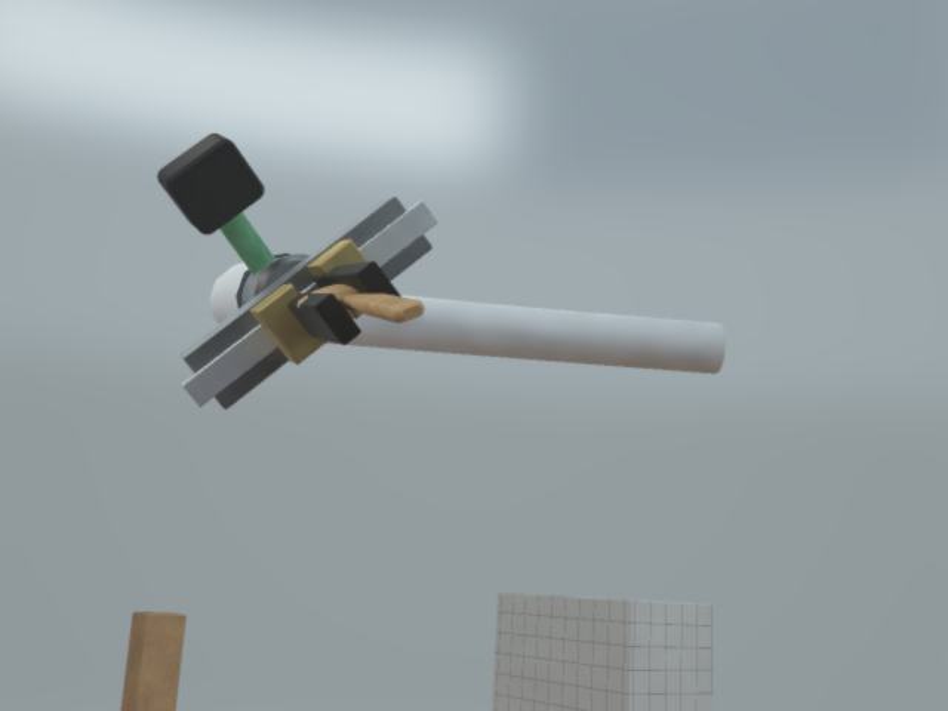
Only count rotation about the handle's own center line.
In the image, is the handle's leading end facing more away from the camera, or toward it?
Toward
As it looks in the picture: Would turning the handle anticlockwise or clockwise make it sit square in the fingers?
Anticlockwise
